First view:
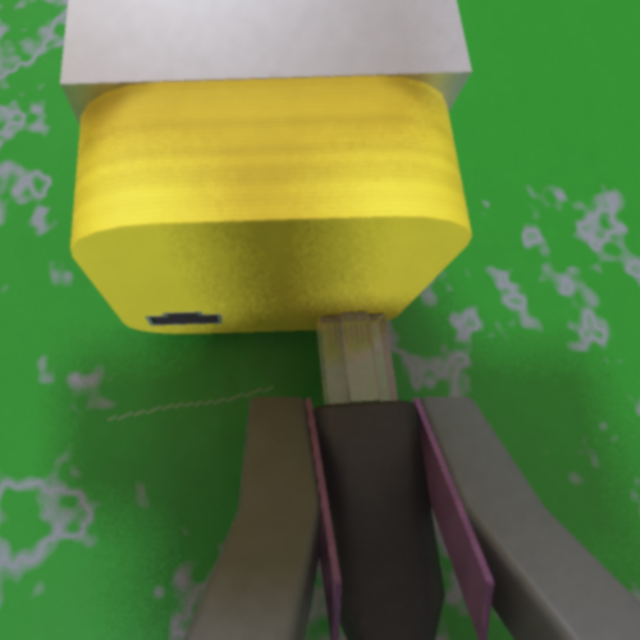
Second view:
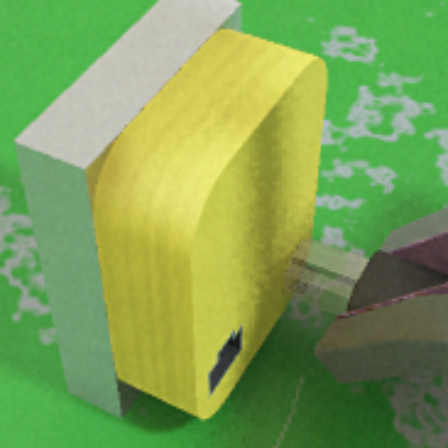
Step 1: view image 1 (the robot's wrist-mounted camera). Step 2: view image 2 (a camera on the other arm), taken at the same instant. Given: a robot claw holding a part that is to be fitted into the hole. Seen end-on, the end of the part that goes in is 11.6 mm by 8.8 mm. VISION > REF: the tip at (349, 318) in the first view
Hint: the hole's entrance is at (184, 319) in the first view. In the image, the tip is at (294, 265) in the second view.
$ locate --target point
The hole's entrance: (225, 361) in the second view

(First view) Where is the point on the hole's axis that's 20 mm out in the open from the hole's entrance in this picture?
(184, 440)
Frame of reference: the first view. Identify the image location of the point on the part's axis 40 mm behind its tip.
(382, 577)
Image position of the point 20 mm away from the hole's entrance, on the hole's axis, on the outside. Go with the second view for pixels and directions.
(319, 403)
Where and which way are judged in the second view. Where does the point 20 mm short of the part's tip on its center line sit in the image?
(383, 298)
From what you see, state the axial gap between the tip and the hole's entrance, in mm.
0.3 mm
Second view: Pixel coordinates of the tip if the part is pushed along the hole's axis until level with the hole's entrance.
(293, 264)
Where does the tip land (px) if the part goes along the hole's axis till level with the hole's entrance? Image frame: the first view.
(349, 316)
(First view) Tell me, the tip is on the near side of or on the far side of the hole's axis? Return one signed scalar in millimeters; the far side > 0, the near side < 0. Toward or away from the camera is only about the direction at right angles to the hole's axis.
3.1
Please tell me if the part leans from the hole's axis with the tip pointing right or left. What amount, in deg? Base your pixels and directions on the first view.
Left, 1°
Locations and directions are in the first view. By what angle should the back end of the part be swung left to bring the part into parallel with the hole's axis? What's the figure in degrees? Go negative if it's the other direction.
1
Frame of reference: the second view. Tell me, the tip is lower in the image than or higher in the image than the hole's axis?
Higher
